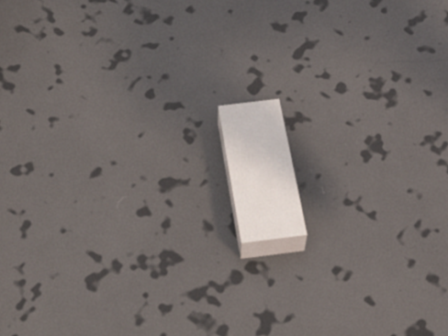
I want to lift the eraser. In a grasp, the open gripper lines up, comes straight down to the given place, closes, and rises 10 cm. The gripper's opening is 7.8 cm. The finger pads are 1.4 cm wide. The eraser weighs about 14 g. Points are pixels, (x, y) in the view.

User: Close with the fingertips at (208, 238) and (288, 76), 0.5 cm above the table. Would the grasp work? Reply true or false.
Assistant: true
